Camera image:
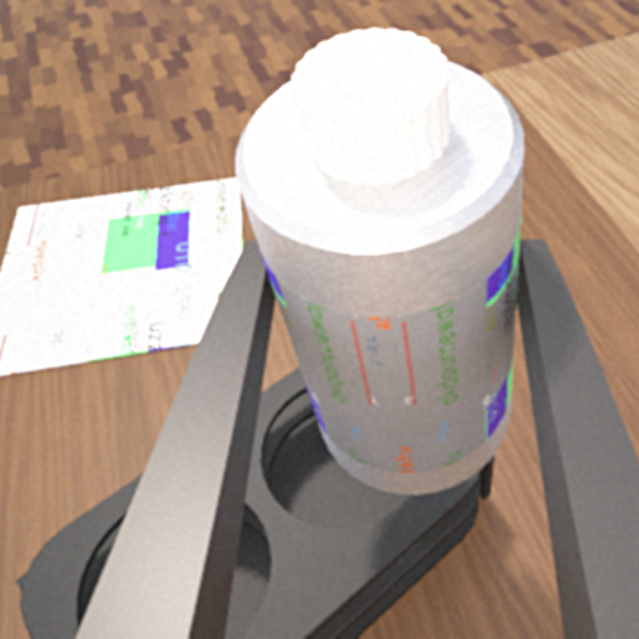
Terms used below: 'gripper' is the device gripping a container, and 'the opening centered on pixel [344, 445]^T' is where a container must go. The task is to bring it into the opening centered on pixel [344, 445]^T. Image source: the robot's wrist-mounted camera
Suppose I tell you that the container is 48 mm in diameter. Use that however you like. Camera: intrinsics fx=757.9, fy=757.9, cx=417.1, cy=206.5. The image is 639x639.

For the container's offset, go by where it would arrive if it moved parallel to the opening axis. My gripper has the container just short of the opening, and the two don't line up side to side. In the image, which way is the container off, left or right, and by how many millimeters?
Right, 20.2 mm
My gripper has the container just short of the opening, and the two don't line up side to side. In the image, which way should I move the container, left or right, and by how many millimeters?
Left, 20.2 mm
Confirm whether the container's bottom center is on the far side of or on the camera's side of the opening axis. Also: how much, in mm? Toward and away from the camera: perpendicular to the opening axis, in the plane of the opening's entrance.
15.7 mm to the camera's side
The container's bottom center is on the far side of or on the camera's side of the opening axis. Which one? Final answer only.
Camera's side
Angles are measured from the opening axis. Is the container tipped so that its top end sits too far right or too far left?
left
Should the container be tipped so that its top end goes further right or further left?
right
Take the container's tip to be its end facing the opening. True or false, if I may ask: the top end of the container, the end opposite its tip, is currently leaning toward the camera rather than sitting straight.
True
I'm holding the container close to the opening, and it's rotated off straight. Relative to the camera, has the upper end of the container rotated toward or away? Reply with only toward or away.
toward
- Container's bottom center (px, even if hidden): (414, 403)
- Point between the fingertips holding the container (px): (396, 258)
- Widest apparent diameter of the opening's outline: 170 px
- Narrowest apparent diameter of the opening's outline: 150 px
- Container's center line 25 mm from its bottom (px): (407, 350)
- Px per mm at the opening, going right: 3.3
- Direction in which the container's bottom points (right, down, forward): [0.06, 0.68, 0.73]
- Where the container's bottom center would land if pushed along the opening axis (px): (417, 486)
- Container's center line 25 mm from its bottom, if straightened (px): (413, 343)
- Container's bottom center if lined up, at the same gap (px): (332, 361)
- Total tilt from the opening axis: 5.2°
